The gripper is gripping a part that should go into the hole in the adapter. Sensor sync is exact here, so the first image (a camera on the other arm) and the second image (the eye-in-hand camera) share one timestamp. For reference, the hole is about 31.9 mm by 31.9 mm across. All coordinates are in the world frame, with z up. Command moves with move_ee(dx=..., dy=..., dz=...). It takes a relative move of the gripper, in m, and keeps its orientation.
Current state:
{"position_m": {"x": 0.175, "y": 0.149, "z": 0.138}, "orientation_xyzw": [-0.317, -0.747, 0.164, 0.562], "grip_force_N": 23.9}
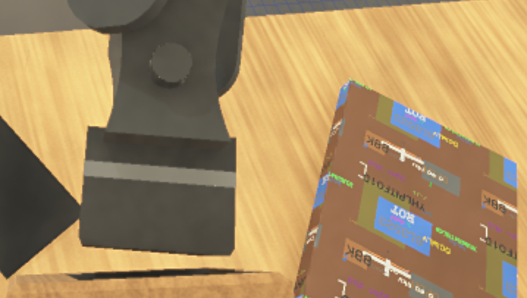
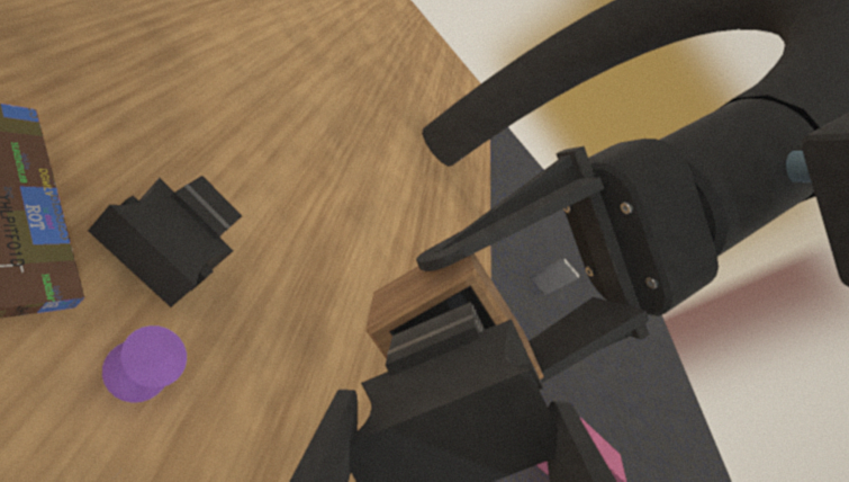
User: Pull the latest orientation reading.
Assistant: [-0.317, -0.747, 0.164, 0.562]
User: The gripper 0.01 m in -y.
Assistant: move_ee(dx=0.000, dy=-0.010, dz=0.000)
